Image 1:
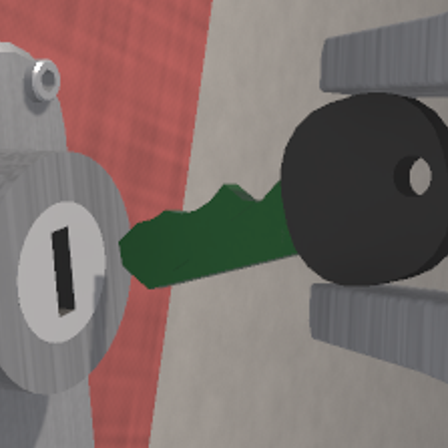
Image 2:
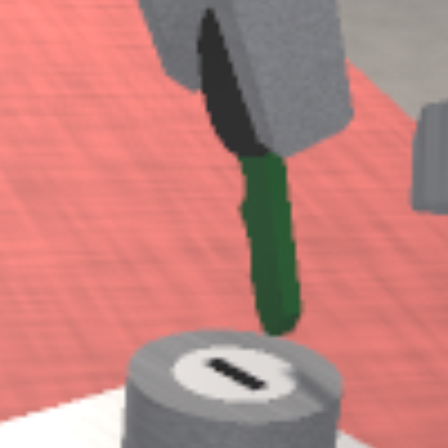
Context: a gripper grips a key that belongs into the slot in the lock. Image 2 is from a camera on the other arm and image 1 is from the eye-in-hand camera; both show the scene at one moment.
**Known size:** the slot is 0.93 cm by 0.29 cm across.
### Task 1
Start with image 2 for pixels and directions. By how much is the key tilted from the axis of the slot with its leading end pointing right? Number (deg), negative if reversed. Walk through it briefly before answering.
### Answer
Leading end at (278, 333)
20 mm back along its center line: (259, 170)
If it were straight, that would be at (294, 178)
The difference has a component of 35.3 px left
At about 8.49 px/mm, that's 35.3 / 8.49 = 4.2 mm
Its back end leans asin(4.2 / 20) = 12° that way, so its leading end points right
Answer: 12
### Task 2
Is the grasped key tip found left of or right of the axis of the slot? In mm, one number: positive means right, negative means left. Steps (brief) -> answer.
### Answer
Leading end at (278, 333), slot at (235, 374)
Gap along the axis ≈ 3.7 mm
Pushed straight in, it lands at (275, 360)
Its miss has a component of 38.1 px right
Scale that way ≈ 8.35 px/mm
Offset = 38.1 / 8.35 = 4.6 mm
Answer: 4.6
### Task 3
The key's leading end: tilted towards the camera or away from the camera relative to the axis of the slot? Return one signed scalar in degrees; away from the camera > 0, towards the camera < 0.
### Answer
-11
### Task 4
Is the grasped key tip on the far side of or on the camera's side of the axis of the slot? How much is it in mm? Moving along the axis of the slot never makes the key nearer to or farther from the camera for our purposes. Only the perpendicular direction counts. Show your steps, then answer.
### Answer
Image 2: leading end at (278, 333), slot at (235, 374)
Image 1: leading end at (127, 253), slot at (63, 271)
Let g be the gap along the axis, d the offset away from image 2's camera, and s the offset to the right in image 2
s ≈ 4.6 mm
In image 2 it looks 5.4 mm out along the axis: 0.91 g + 0.42 d = 5.4
In image 1 it looks -2.6 mm across the axis (down is positive): -0.91 d + 0.42 s = -2.6
Solving: g = 3.6 mm, d = 5.0 mm
Answer: Far side, 5.0 mm
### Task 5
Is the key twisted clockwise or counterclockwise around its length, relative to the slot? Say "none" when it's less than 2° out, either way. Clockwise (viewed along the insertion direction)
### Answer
Clockwise
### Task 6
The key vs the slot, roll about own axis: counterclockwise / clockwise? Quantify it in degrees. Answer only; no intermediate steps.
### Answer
Clockwise, 14°
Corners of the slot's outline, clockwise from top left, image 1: (50, 232), (67, 225), (75, 309), (58, 318)
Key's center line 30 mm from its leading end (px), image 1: (361, 192)
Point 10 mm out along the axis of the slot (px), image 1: (142, 278)
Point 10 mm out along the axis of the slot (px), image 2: (243, 297)
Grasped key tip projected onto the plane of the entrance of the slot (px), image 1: (100, 251)
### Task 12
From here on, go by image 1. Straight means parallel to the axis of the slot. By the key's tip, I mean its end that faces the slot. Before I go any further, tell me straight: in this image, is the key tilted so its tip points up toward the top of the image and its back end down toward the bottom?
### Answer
No
